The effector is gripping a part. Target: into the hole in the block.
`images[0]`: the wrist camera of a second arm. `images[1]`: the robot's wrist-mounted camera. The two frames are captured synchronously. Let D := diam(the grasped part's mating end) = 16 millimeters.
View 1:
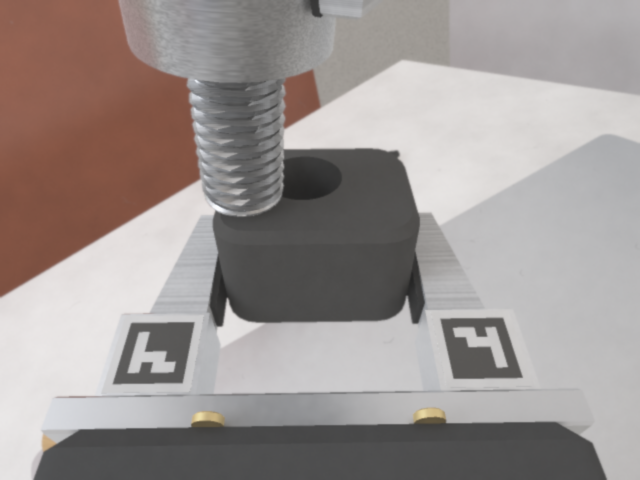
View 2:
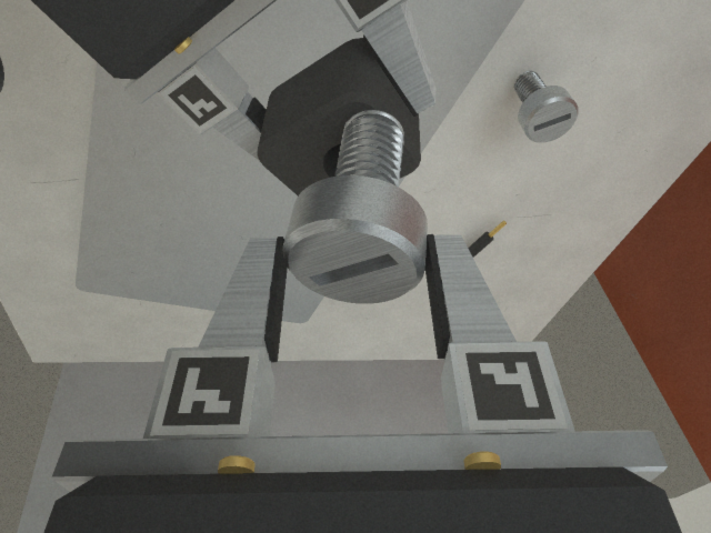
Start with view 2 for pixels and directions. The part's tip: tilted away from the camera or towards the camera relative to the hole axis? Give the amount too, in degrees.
0°
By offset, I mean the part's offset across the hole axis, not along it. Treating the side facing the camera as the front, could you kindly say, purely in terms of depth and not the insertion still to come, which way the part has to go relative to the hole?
Toward the back
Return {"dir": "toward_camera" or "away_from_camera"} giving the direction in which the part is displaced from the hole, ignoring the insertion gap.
{"dir": "toward_camera"}
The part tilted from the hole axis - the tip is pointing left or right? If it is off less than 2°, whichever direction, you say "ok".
right
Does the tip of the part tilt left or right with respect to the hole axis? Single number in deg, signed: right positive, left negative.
5
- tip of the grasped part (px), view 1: (243, 192)
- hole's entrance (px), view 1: (303, 176)
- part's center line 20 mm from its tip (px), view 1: (238, 99)
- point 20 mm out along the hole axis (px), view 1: (300, 84)
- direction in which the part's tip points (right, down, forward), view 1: [-0.07, 0.71, 0.70]
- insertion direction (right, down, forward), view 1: [0.00, 0.75, 0.67]
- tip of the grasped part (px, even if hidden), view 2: (374, 133)
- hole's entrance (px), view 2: (352, 165)
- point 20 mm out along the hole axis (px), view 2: (348, 220)
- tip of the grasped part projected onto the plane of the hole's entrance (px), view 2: (374, 131)
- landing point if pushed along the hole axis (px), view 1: (244, 196)
